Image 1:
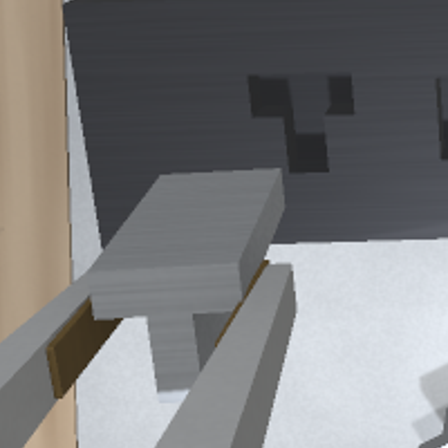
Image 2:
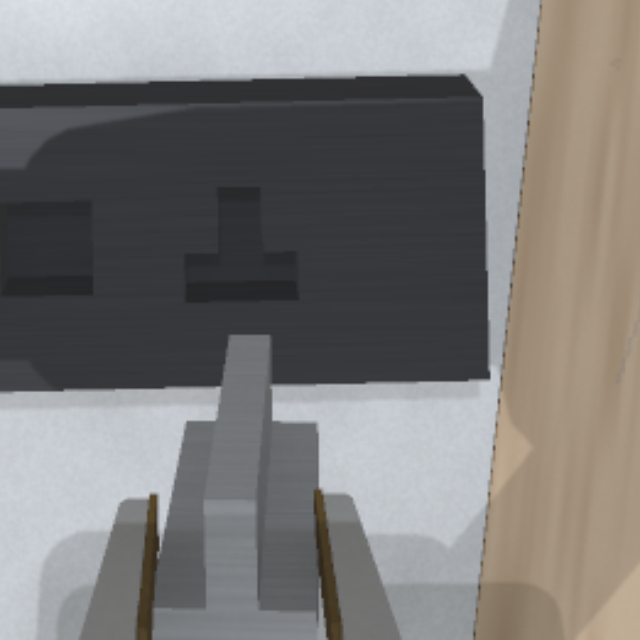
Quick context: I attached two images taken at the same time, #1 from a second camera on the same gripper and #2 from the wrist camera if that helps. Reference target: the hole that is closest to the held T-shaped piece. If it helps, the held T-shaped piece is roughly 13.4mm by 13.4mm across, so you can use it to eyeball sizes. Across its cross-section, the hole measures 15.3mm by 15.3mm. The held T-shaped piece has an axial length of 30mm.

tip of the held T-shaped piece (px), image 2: (251, 400)
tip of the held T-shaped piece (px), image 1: (227, 227)
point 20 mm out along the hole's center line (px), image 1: (276, 164)
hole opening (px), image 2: (240, 244)
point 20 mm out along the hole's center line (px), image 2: (243, 302)
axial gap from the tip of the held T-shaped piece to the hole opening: 4.49 cm
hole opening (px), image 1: (304, 123)

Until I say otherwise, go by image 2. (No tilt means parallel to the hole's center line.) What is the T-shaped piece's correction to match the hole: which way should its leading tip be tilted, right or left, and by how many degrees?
Left, 4 degrees

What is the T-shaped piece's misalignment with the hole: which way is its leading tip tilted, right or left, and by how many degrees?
Right, 4 degrees

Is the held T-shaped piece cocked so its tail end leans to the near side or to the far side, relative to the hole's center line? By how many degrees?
far side, 1°
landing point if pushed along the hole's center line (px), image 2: (243, 245)
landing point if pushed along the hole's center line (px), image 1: (301, 122)
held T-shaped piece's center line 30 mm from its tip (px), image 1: (172, 334)
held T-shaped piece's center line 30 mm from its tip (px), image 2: (231, 581)
